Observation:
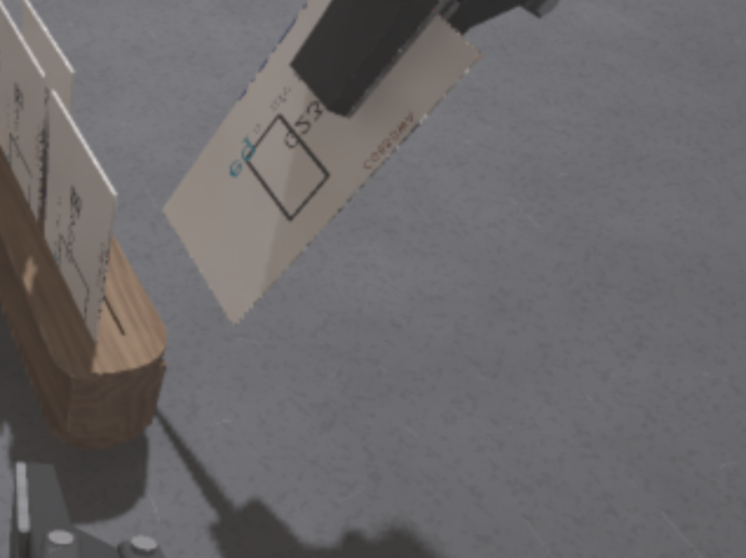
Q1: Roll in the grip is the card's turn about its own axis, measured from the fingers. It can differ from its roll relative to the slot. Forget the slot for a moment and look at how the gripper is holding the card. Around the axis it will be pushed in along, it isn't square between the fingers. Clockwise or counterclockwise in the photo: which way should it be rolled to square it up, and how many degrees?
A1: clockwise, 3 degrees
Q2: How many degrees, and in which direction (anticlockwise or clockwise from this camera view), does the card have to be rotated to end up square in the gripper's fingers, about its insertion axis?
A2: 3°, clockwise
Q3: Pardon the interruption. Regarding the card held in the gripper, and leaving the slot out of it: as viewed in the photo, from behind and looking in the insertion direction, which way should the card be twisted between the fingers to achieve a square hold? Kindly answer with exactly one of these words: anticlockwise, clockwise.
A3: clockwise
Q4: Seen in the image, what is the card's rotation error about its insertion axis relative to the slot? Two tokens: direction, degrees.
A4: anticlockwise 3
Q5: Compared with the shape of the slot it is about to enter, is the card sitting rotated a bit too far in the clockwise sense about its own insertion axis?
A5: No
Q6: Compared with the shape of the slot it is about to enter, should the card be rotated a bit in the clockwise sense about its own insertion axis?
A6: Yes
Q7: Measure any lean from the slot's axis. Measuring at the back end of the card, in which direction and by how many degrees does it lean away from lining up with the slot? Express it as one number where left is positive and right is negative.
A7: -23°
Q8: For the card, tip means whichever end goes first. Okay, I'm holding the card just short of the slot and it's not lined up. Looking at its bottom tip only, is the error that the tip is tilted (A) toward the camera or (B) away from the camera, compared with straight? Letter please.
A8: A
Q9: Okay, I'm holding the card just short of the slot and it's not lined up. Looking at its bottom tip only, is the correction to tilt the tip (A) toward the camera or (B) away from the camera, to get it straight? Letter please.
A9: B
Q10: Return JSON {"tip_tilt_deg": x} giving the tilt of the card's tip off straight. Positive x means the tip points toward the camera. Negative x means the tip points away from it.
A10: {"tip_tilt_deg": 9}
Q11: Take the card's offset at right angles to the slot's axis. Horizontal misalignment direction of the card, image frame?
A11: right
